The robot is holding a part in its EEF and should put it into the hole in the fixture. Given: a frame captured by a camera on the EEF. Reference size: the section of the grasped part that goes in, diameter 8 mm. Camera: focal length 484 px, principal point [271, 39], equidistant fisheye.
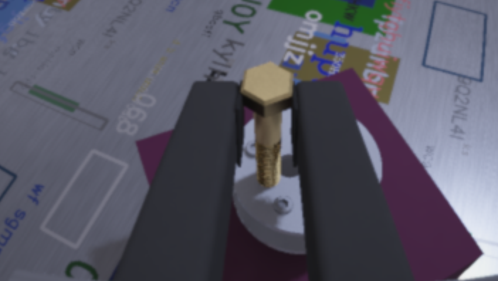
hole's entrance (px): [289, 165]
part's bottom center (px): [268, 177]
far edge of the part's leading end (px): [268, 167]
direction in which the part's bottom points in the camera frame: [0.00, 0.71, 0.71]
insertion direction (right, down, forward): [0.00, 0.71, 0.71]
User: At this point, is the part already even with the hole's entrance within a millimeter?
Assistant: yes
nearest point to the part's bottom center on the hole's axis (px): [289, 165]
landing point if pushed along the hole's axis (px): [268, 177]
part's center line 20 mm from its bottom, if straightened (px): [268, 145]
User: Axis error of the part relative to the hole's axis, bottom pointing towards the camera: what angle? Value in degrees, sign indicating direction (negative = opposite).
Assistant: 0
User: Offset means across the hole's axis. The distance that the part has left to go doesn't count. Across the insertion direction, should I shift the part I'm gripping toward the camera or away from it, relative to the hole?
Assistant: I should shift it away from the camera.
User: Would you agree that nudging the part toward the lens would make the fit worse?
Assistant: Yes
